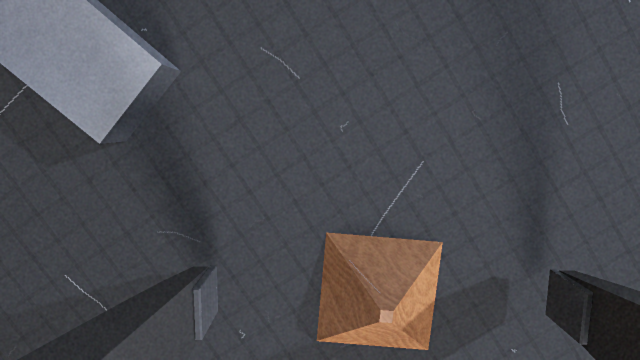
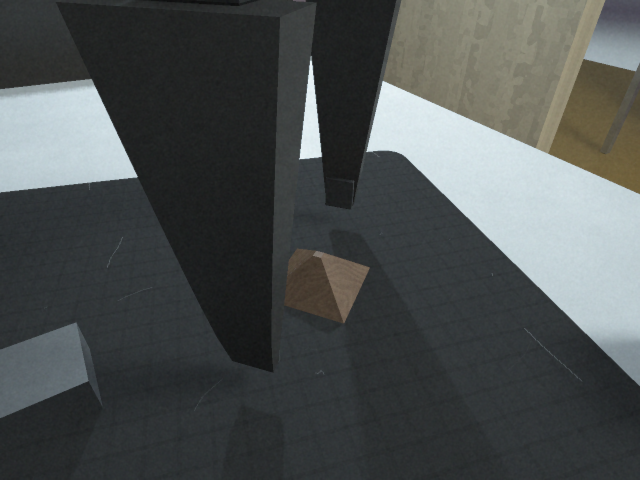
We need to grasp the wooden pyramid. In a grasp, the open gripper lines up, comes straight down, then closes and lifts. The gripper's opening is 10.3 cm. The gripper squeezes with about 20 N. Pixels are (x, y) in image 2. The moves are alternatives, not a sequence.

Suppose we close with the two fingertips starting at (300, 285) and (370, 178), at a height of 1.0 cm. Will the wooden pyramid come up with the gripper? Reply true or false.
false

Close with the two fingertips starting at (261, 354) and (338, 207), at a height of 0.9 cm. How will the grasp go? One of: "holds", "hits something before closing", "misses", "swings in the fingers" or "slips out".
slips out
